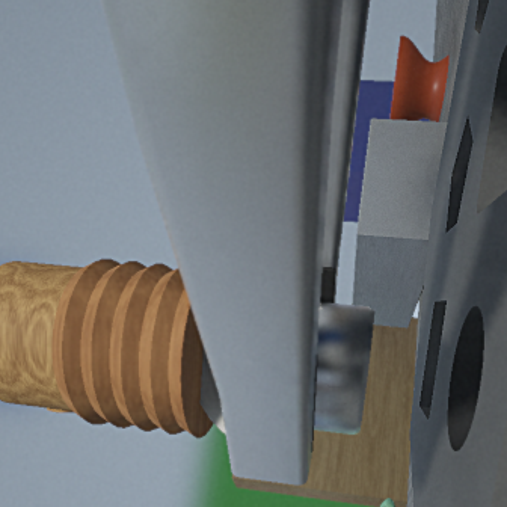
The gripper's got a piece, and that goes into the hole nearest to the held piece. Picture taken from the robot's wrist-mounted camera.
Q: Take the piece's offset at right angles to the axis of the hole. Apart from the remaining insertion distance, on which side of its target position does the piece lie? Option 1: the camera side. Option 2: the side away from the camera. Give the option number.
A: 2

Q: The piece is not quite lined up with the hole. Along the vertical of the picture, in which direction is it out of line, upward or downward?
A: Downward

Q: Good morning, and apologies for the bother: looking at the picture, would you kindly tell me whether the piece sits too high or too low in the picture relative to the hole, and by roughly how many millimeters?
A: Too low, by 1 mm

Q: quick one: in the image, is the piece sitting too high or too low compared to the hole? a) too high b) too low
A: b
